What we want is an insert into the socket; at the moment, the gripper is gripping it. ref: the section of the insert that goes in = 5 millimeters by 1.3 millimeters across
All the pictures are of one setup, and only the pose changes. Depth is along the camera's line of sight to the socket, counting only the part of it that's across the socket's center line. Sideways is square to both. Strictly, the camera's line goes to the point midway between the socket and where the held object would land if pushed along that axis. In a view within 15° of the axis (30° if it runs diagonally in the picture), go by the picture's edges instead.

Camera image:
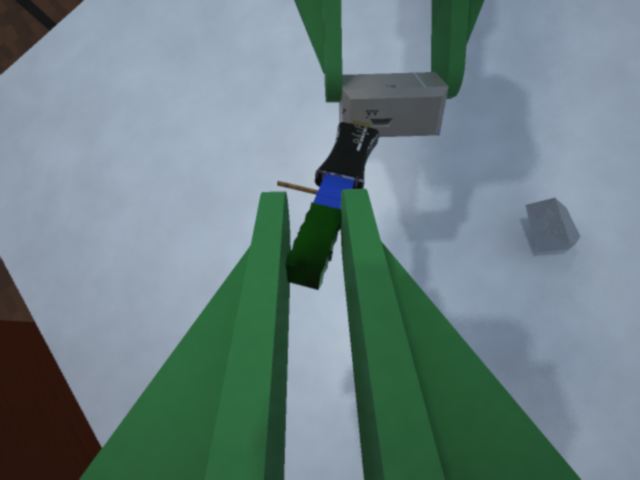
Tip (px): [361, 124]

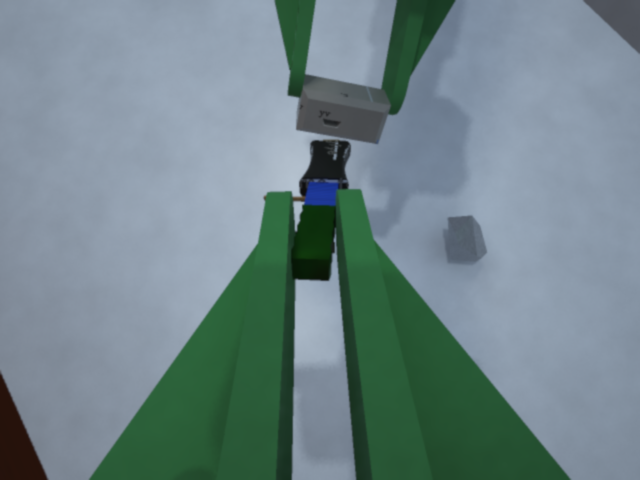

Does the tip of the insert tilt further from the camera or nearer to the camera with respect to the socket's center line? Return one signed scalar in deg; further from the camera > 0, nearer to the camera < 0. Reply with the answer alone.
7
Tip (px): [331, 141]

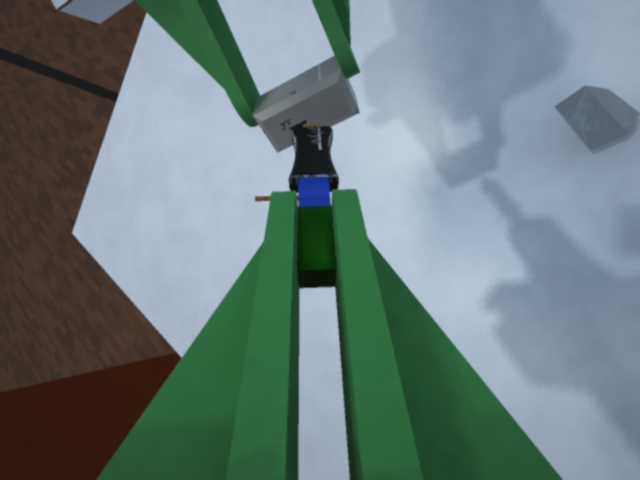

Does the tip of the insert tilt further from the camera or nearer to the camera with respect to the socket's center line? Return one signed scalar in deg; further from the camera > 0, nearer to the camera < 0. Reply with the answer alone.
0
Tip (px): [311, 125]

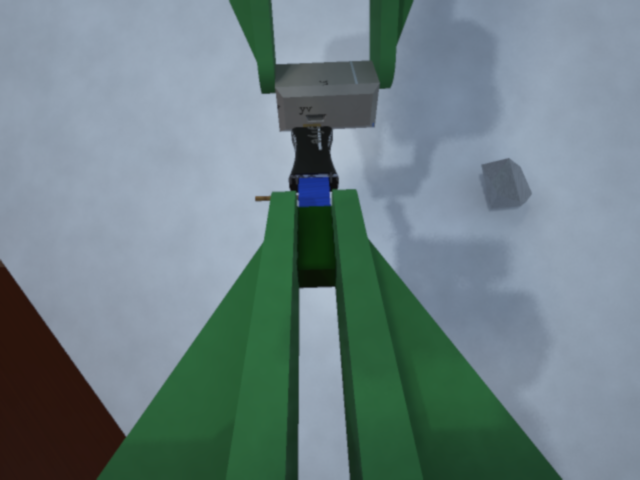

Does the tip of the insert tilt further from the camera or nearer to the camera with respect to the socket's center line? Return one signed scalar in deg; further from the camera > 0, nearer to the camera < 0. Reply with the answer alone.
7
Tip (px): [311, 125]

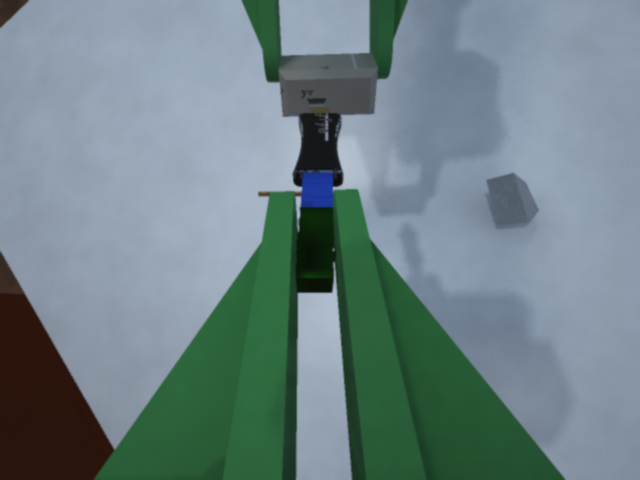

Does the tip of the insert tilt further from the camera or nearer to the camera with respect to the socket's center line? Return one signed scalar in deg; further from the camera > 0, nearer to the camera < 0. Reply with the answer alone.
-6
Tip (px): [320, 110]

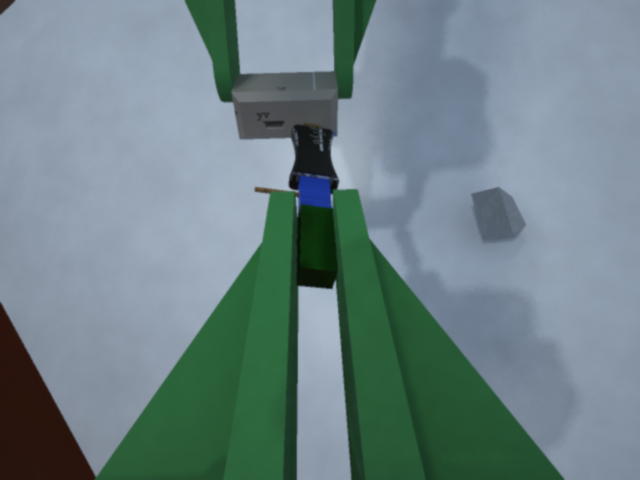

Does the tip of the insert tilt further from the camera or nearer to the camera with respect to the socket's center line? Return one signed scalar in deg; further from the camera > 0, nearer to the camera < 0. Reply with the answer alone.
0
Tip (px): [311, 125]
